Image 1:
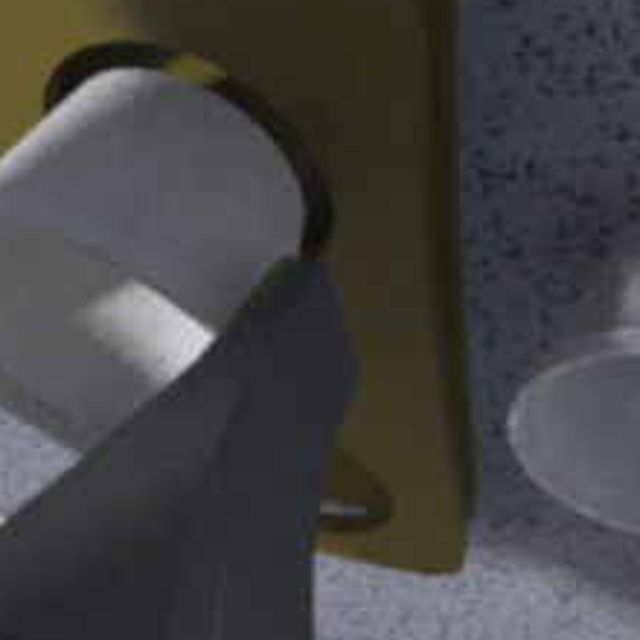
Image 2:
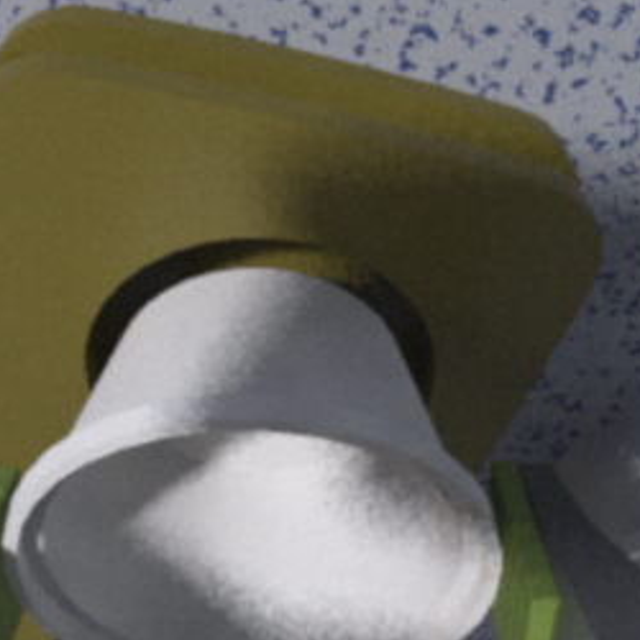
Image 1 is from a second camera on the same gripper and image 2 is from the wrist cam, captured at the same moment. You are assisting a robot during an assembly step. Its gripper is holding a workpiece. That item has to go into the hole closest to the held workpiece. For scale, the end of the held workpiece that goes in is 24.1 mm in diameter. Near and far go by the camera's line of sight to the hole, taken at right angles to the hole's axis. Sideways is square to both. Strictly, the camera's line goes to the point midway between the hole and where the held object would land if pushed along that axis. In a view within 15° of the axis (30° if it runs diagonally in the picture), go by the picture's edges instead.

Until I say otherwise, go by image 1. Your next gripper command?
It's lined up and straight, so push it straight in.
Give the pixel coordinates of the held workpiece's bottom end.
(181, 174)
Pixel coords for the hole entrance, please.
(182, 173)
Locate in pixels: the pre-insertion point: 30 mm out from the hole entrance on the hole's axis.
(42, 470)
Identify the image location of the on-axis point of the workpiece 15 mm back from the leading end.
(112, 310)
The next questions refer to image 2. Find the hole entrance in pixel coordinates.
(259, 378)
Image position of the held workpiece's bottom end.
(259, 379)
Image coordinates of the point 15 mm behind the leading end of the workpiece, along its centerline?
(253, 522)
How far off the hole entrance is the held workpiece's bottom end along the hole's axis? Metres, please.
0.0001 m
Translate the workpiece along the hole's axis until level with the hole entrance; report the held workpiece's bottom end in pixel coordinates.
(259, 378)
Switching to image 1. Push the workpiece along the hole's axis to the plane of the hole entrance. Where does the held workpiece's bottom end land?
(182, 173)
